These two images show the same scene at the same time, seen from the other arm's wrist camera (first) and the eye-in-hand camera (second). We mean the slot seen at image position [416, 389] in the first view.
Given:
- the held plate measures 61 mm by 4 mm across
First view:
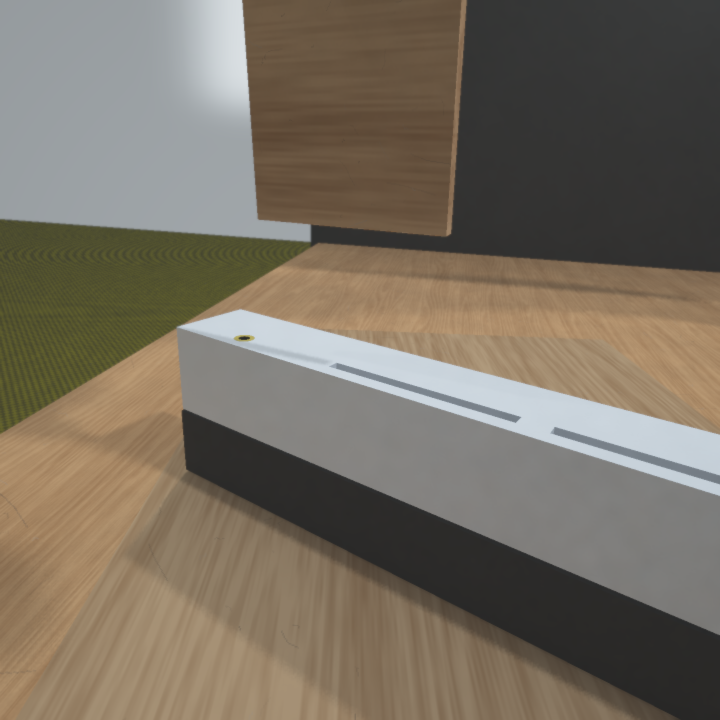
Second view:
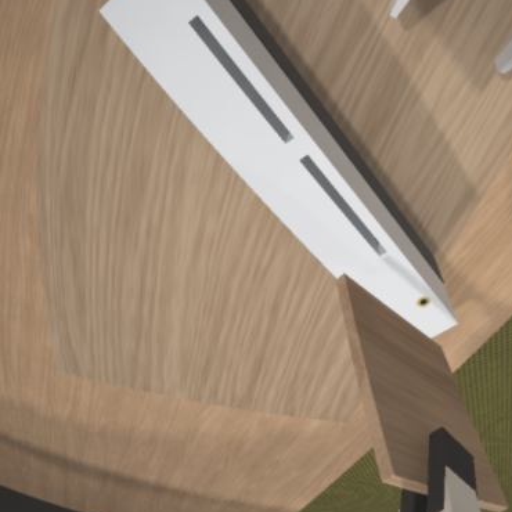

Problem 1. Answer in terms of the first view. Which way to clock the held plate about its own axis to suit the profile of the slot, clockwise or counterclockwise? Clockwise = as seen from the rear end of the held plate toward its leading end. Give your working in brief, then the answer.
Across its leading end, its midline runs from (261, 218) to (448, 235)
Matched to the slot, that would run from (269, 217) to (442, 238)
So it's rolled about 8° counterclockwise
Answer: Clockwise

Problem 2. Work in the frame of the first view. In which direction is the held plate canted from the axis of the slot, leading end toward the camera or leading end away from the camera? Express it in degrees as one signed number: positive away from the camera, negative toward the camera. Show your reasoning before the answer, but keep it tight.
Leading end at (347, 226)
50 mm back along its center line: (346, 27)
If it were straight, that would be at (354, 28)
The difference has a component of 2.0 px toward the camera
At about 0.87 px/mm, that's 2.0 / 0.87 = 2.3 mm
Its rear end leans asin(2.3 / 50) = 3° that way, so its leading end points away from the camera
Answer: 3

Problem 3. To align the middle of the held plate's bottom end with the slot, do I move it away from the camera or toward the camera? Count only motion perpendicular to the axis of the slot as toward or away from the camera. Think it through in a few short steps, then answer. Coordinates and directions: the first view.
The first view: leading end at (347, 226), slot at (416, 389)
The second view: leading end at (393, 316), slot at (346, 209)
Let g be the gap along the axis, d the offset away from the first view's camera, and s the offset to the right in the first view
s ≈ -23.0 mm
In the first view it looks 45.2 mm out along the axis: 0.92 g + 0.4 d + 0.03 s = 45.2
In the second view it looks 12.3 mm across the axis (right is positive): -0.52 d - 0.86 s = 12.3
Solving: g = 43.6 mm, d = 14.4 mm
Answer: Toward
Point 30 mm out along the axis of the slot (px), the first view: (425, 289)
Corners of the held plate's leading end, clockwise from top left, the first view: (257, 219), (265, 218), (450, 234), (446, 236)
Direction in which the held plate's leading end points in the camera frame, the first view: [0.00, 0.92, 0.40]
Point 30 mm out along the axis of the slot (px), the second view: (351, 250)
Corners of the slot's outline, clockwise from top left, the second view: (298, 160), (307, 154), (387, 251), (379, 256)
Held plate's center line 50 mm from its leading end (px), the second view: (429, 421)
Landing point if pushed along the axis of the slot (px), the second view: (378, 249)
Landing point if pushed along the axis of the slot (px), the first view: (342, 367)

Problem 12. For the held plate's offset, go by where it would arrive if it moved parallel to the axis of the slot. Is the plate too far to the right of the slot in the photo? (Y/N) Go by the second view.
Y
